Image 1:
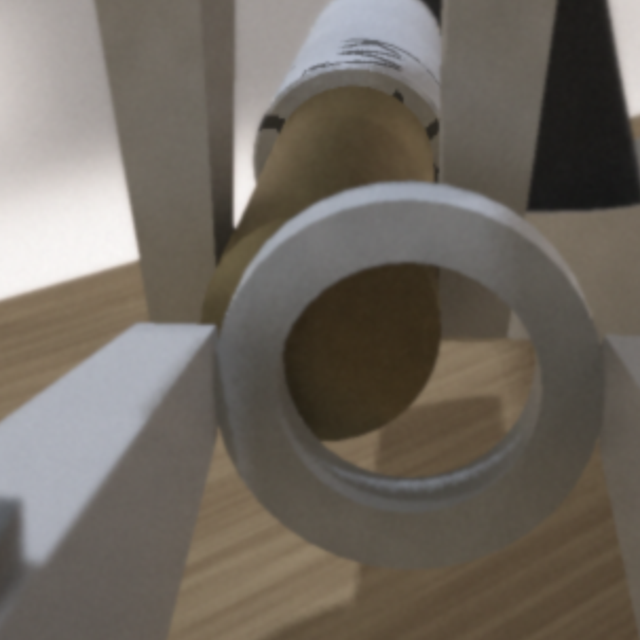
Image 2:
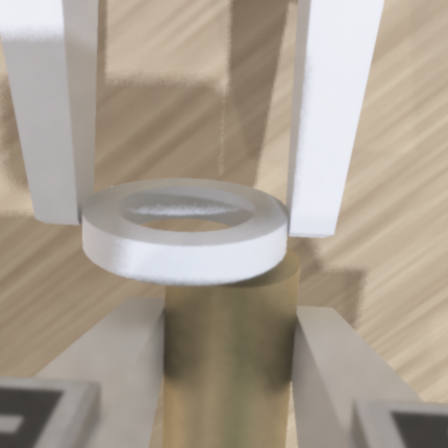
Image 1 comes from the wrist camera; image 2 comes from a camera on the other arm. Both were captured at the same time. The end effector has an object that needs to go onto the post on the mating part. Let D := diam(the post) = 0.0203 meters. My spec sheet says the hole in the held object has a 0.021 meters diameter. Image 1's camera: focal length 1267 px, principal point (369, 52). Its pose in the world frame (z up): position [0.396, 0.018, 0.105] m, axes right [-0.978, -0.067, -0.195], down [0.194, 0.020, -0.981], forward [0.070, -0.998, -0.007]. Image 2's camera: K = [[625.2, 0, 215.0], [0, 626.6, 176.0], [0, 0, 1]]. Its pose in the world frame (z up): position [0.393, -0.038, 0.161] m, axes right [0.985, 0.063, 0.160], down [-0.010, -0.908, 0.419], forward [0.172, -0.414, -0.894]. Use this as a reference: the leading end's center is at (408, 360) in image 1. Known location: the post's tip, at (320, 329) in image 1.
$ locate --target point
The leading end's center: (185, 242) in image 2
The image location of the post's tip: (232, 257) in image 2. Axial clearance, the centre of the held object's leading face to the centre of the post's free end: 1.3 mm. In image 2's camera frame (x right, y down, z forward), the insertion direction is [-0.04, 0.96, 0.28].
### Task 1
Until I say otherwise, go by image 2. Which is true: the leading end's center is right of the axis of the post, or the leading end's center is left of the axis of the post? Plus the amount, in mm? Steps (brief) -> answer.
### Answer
Leading end at (185, 242), post at (232, 257)
Gap along the axis ≈ 1.3 mm
Pushed straight on, it lands at (185, 249)
Its miss has a component of 48.1 px left
Scale that way ≈ 6.56 px/mm
Offset = 48.1 / 6.56 = 7.3 mm
Final answer: 7.3 mm left
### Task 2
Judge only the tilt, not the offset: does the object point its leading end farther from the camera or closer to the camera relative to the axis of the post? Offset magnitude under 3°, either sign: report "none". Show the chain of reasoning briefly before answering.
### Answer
If it were straight, the object would be seen about 68° from end-on
It's seen about 68° from end-on
Its tail end leans 68 - 68 = 0°
Final answer: none
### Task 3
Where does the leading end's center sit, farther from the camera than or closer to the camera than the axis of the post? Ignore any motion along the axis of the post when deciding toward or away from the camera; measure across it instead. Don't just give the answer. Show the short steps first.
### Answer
Image 2: leading end at (185, 242), post at (232, 257)
Image 1: leading end at (408, 360), post at (320, 329)
Let g be the gap along the axis, d the offset away from image 2's camera, and s the offset to the right in image 2
s ≈ -7.3 mm
In image 2 it looks 2.0 mm out along the axis: 0.92 g + 0.4 d + 0.02 s = 2.0
In image 1 it looks 1.1 mm out along the axis: 0.38 g + 0.9 d + 0.2 s = 1.1
Solving: g = 1.3 mm, d = 2.3 mm
Final answer: farther
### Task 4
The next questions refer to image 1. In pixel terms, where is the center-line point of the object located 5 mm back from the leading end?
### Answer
(408, 385)
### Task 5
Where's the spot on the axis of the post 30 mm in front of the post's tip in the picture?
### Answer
(283, 517)
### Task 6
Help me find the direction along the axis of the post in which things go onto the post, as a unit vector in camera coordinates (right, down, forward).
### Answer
[0.04, -0.17, 0.99]
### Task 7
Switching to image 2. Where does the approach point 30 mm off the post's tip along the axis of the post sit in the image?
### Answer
(242, 55)
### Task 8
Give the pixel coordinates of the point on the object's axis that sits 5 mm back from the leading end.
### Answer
(186, 211)
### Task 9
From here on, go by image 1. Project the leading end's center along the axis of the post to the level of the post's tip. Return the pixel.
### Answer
(408, 353)
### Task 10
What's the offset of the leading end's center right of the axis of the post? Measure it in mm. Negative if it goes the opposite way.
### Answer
7.6
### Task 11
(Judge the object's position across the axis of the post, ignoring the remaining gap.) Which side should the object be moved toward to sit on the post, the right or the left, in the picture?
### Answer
left
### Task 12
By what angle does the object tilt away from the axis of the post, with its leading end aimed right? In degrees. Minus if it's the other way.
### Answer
0
